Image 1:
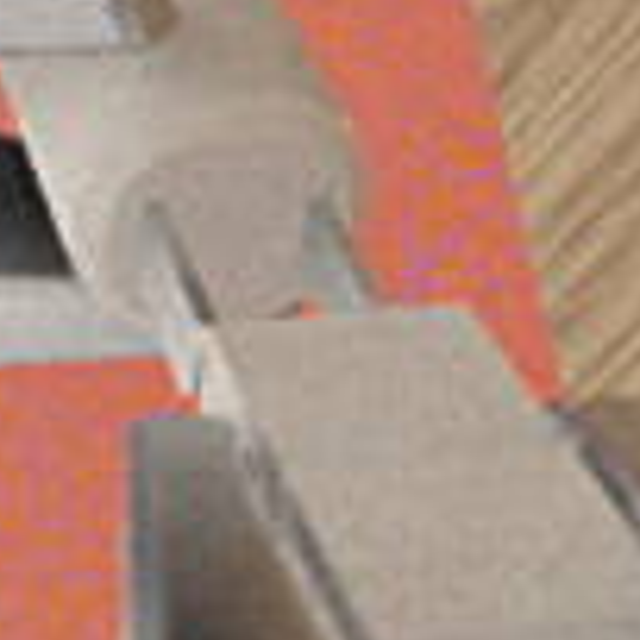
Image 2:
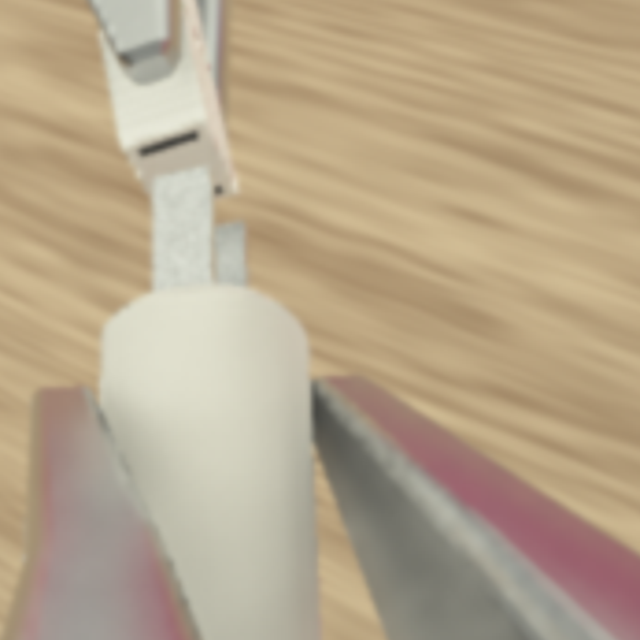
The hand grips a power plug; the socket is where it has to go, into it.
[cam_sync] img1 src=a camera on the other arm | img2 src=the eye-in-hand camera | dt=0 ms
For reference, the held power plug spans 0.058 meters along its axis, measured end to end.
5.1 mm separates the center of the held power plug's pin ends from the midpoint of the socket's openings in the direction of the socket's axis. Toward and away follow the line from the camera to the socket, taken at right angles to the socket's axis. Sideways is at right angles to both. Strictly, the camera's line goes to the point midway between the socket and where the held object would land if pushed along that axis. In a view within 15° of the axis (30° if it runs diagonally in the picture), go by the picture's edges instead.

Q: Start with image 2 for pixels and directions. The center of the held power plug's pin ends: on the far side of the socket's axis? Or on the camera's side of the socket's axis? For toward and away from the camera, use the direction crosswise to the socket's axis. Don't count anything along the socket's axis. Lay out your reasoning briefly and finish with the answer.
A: Image 2: tip at (201, 200), socket at (182, 171)
Image 1: tip at (290, 360), socket at (328, 375)
Let g be the gap along the axis, d the offset away from image 2's camera, and s the offset to the right in image 2
s ≈ 1.4 mm
In image 2 it looks 3.7 mm out along the axis: 0.85 g + 0.53 d = 3.7
In image 1 it looks -1.7 mm across the axis (right is positive): 0.92 d - 0.39 s = -1.7
Solving: g = 5.1 mm, d = -1.3 mm
=> Camera's side

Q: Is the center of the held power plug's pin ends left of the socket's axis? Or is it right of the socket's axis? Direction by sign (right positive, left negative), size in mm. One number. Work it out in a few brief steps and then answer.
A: Tip at (201, 200), socket at (182, 171)
Gap along the axis ≈ 5.1 mm
Pushed straight in, it lands at (193, 162)
Its miss has a component of 13.0 px right
Scale that way ≈ 8.99 px/mm
Offset = 13.0 / 8.99 = 1.4 mm
=> +1.4

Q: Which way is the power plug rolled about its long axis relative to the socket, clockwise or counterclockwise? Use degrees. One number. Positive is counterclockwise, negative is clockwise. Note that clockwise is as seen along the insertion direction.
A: +5

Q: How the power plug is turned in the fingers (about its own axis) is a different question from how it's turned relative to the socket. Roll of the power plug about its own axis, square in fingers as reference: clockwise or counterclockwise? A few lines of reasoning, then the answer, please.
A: Across its tip, its midline runs from (174, 206) to (229, 195)
Square in the fingers, that would run from (173, 199) to (229, 202)
So it's rolled about 29° counterclockwise
=> Counterclockwise

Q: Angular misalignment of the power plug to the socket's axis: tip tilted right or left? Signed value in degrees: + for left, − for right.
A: -9

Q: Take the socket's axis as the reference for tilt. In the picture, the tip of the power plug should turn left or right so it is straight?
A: left
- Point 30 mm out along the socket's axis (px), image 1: (215, 187)
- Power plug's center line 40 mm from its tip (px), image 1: (146, 61)
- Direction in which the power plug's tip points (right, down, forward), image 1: [0.16, 0.64, -0.75]
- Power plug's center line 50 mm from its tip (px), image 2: (208, 636)
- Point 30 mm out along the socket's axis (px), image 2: (230, 406)
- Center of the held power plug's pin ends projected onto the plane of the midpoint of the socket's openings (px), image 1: (311, 396)
